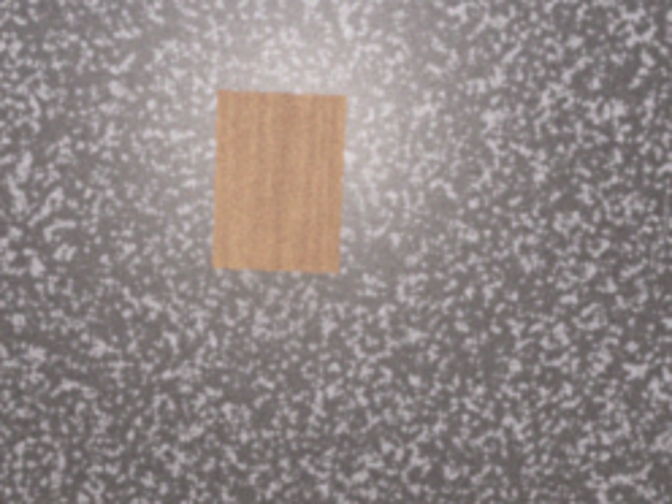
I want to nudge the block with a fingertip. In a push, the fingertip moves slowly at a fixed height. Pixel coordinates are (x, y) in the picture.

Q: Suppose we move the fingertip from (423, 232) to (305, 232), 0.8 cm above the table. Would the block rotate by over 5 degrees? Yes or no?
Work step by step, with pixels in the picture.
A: In the picture, it goes mostly left.
The center of mass is at (279, 180).
The push's line passes below the center of mass.
Pushing left, below the center of mass, turns it clockwise.
Answer: Yes
